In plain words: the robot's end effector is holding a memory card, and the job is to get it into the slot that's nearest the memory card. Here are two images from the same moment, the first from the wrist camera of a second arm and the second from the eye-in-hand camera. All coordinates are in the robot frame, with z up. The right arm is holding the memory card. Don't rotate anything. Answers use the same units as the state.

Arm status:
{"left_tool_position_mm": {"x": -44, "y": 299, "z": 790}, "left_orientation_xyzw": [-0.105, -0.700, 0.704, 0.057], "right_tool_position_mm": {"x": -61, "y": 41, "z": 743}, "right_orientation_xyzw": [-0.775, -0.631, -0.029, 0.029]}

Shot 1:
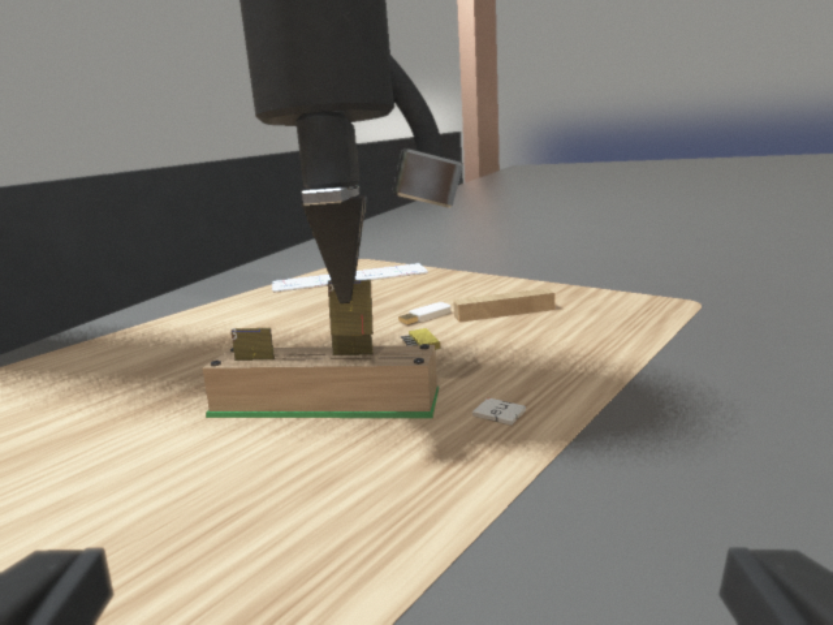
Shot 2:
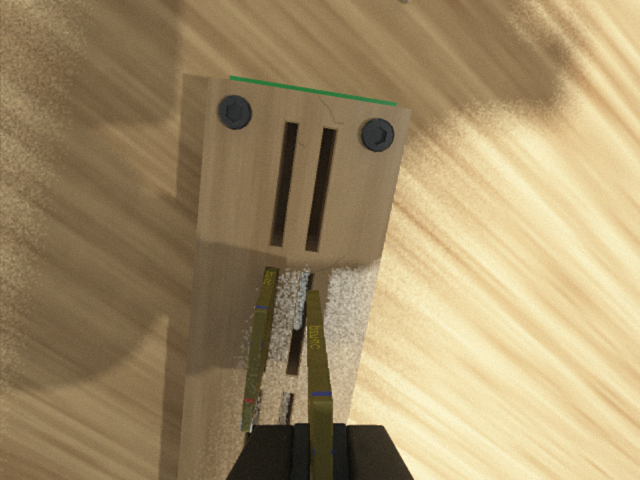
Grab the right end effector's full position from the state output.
{"x": -61, "y": 41, "z": 743}
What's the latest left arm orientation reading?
[-0.105, -0.700, 0.704, 0.057]
